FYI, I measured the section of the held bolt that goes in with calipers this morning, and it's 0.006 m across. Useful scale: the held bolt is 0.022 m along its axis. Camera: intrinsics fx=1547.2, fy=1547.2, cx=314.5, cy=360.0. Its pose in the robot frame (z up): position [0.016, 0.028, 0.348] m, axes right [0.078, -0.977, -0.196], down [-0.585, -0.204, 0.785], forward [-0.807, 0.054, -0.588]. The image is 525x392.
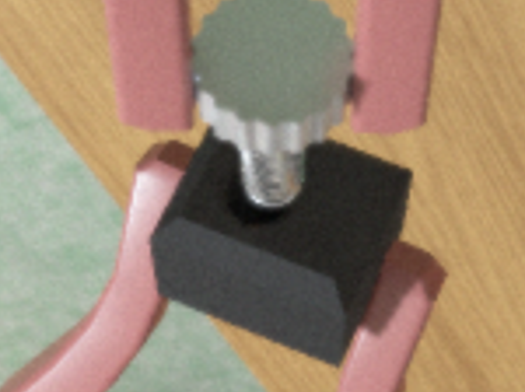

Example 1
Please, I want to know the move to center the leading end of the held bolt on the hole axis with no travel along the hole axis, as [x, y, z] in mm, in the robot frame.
[0.1, 1.6, -0.4]

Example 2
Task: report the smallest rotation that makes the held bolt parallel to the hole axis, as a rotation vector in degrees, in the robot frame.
[0, 0, 0]

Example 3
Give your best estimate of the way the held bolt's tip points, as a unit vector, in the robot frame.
[-0.97, 0.00, -0.24]

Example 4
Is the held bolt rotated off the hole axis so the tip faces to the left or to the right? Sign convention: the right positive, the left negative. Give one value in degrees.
0
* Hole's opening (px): (257, 191)
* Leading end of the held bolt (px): (272, 181)
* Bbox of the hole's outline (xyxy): [224, 162, 291, 221]
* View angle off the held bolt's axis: 29°
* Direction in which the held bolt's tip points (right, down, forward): [-0.03, 0.38, 0.93]
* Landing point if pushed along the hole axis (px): (272, 198)
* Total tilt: 0°
